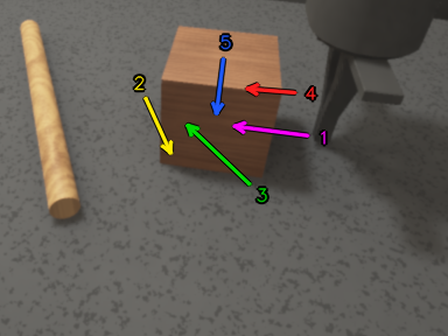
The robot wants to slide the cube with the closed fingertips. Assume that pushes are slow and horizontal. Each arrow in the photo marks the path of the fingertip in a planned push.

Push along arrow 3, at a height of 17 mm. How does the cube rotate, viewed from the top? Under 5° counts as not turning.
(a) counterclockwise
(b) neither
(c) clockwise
c
